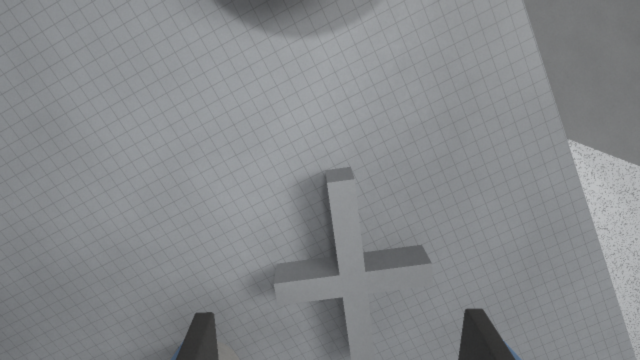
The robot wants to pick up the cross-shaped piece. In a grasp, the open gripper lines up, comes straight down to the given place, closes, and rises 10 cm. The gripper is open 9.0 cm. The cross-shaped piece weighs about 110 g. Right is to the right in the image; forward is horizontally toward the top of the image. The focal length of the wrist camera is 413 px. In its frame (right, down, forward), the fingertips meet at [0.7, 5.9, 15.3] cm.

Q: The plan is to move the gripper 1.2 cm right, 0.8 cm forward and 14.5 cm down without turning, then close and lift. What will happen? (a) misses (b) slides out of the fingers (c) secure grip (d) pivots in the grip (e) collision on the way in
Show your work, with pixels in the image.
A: Open fingertips: [278, 187] and [407, 186]
Their height above the table: 0.6 cm
Way in: clear.
The fingers overlap it by 2.2 cm from their tips.
Width at the pads: 2.0 cm
Once gripped, the pads press on it head-on.
Weight: about 110 g
Center of mass: [352, 274], 6.5 cm horizontally from the middle of where it's gripped
The pads can hold that.
Answer: c

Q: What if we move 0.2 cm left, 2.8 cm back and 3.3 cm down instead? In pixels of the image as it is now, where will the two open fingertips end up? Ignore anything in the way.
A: [232, 340] and [424, 337]

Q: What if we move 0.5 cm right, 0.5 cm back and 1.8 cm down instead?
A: [238, 320] and [454, 317]

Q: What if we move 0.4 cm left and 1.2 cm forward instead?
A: [201, 314] and [452, 310]

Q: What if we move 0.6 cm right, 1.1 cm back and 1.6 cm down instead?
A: [242, 335] and [458, 332]

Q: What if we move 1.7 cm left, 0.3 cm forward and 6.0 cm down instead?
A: [207, 254] and [387, 252]

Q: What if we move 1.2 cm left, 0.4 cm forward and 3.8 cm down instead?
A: [208, 276] and [407, 273]

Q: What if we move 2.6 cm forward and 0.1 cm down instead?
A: [212, 277] and [467, 274]
